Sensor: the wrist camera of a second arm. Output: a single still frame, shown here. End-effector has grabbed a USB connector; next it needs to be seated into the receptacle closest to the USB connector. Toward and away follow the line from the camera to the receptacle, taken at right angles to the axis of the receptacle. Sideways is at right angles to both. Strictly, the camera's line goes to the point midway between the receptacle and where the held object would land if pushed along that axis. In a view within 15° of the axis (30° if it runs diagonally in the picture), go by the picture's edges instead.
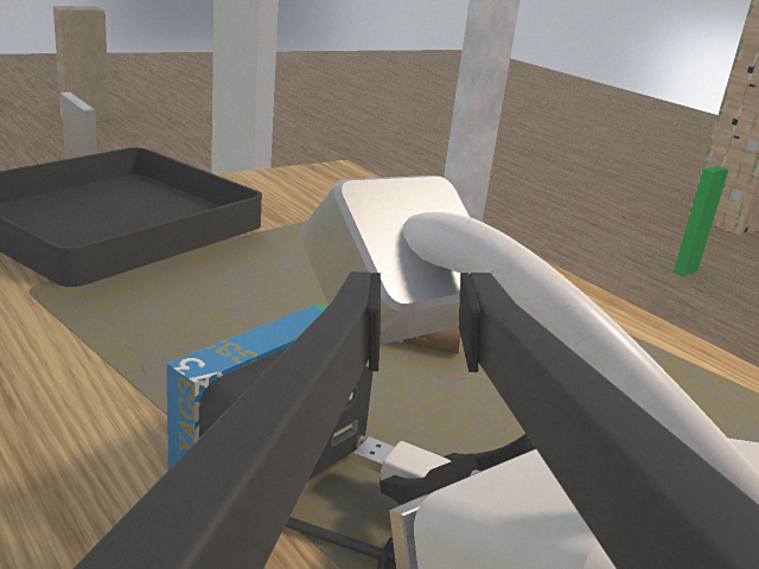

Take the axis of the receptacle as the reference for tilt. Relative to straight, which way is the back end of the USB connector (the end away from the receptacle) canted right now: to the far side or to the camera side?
Far side

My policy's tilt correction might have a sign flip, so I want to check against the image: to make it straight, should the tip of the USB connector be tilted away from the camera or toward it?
The tip should be tilted away from the camera.

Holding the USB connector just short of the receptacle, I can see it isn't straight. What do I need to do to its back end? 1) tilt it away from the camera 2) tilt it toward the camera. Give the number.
2

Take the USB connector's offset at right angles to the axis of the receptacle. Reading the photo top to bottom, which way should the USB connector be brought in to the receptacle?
Toward the top

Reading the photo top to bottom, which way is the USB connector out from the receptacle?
Toward the bottom

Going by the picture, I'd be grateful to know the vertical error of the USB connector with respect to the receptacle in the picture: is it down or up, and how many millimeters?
Down, 2 mm

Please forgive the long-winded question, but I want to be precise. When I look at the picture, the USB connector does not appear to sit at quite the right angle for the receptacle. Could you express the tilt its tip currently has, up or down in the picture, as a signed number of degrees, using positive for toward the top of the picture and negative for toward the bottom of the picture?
-9°

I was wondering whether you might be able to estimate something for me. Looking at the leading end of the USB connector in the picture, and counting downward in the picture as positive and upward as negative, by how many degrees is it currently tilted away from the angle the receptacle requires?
+9°

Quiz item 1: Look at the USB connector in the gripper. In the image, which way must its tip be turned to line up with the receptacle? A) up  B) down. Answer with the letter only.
A
